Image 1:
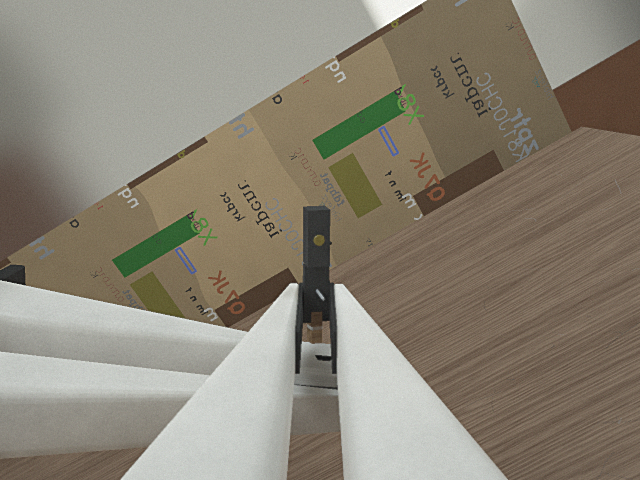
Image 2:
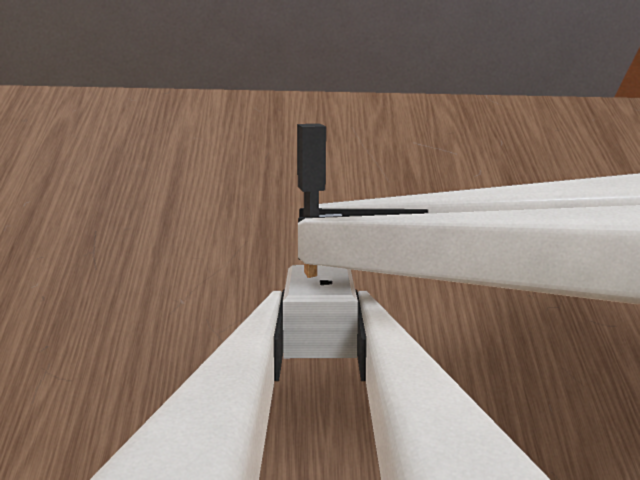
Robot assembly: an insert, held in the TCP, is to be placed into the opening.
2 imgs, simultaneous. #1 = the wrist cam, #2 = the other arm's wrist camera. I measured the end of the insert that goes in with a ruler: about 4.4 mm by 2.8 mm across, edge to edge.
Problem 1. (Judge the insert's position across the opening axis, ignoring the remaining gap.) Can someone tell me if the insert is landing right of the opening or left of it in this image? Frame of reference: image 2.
It's landing left of it.
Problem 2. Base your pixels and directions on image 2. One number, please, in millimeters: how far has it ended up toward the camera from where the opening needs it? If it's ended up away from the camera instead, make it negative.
+2.6 mm
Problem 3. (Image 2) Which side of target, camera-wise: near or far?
Near.
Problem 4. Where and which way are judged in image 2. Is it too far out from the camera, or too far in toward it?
Too far in toward the camera, 2.6 mm.
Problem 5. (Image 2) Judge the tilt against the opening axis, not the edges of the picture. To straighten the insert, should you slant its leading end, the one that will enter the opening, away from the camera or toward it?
toward
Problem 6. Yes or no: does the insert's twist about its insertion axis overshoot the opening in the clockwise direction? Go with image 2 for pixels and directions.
No
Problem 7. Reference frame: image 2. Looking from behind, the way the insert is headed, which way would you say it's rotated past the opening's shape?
Counterclockwise.
